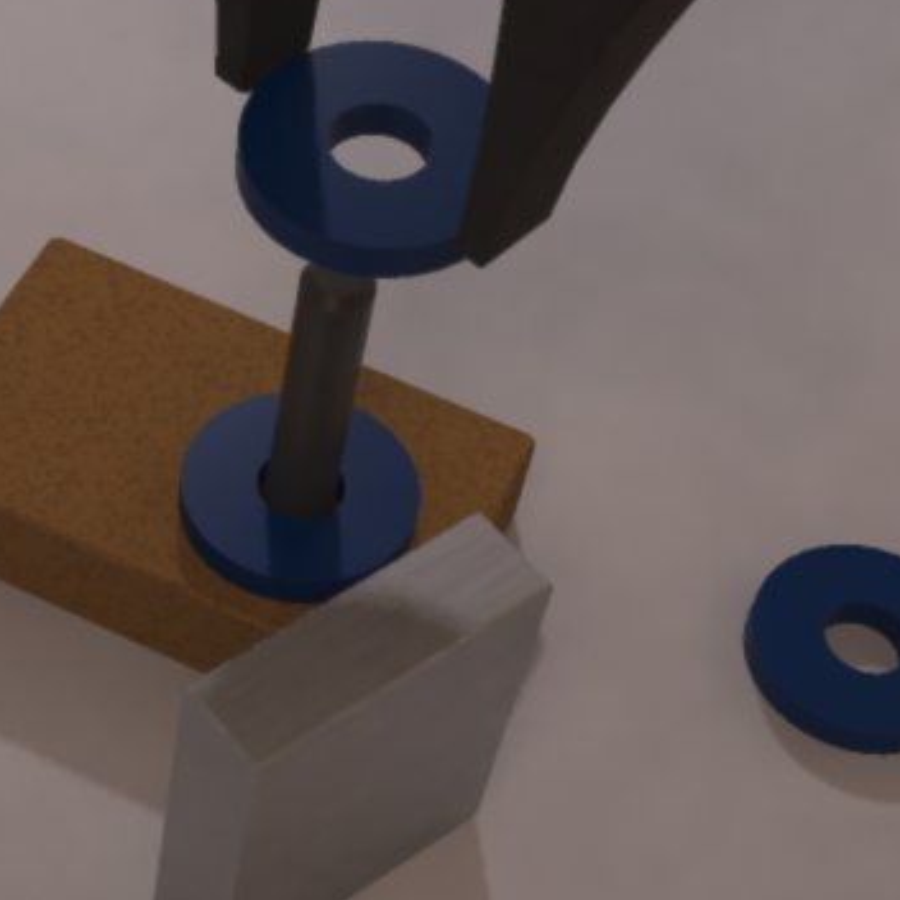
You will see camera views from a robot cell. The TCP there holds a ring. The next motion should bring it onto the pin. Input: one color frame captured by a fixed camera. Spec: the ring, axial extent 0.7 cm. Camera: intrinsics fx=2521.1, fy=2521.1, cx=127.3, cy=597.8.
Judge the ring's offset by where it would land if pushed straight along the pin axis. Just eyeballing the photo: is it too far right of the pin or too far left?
It's too far right.

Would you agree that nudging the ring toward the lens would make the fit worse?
Yes

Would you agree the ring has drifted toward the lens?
Yes

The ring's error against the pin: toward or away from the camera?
Toward

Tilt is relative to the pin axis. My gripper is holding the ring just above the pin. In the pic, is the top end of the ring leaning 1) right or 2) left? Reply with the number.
2

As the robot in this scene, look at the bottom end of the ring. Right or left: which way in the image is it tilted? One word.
right

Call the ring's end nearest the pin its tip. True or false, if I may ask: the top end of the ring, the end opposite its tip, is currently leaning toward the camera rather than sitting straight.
True

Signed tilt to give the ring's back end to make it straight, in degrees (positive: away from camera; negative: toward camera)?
+2°

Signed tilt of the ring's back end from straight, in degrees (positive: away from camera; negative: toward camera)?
-2°
